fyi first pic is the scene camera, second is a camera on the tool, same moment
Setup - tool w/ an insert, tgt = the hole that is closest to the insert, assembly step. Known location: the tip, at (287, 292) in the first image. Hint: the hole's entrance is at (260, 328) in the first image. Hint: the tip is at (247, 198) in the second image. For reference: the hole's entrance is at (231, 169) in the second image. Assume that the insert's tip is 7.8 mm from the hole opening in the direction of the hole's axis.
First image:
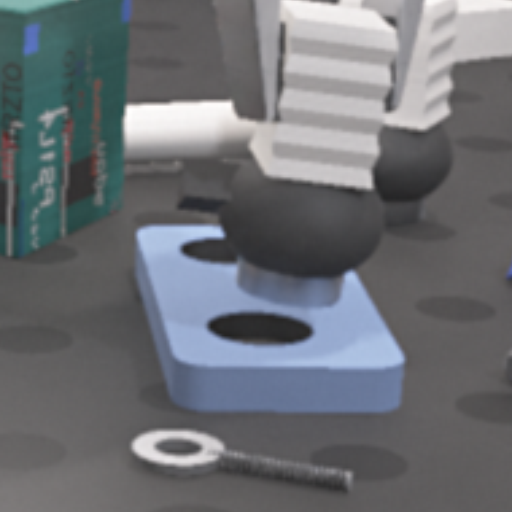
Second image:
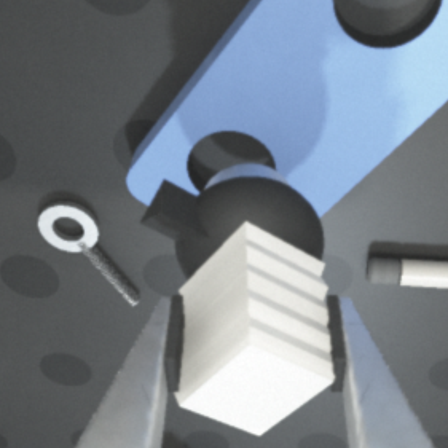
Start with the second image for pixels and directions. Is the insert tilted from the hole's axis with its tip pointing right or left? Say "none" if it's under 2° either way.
left
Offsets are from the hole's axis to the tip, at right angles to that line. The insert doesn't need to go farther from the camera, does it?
No, it doesn't.
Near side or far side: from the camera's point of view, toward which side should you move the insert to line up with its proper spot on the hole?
Near side
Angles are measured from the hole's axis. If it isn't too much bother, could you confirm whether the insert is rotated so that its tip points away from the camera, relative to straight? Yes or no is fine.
No
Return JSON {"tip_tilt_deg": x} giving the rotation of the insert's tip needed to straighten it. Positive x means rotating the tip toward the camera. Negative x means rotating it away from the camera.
{"tip_tilt_deg": -2}
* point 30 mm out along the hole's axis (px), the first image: (268, 188)
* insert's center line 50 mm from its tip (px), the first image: (329, 54)
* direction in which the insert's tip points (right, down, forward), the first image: [-0.15, 0.94, 0.30]
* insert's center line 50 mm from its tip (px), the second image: (253, 360)
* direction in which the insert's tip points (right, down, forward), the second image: [-0.03, -0.76, 0.65]
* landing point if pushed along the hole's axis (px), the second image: (250, 179)
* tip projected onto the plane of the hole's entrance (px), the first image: (285, 327)
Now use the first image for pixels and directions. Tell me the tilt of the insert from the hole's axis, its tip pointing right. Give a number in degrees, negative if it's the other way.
-6
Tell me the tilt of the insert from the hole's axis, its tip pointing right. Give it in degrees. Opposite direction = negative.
-6
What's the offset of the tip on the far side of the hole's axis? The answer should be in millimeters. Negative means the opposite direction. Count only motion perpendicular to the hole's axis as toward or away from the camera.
1.6
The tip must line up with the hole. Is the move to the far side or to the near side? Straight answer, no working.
near side
